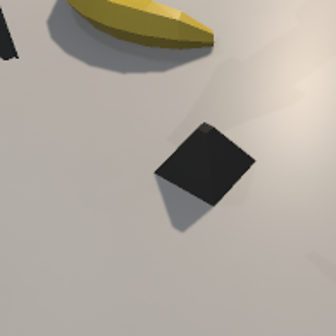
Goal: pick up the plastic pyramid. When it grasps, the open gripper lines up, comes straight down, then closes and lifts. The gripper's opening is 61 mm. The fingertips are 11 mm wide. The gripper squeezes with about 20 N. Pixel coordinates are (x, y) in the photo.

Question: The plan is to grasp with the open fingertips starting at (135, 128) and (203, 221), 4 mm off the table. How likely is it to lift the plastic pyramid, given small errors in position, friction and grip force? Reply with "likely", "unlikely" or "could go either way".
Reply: unlikely
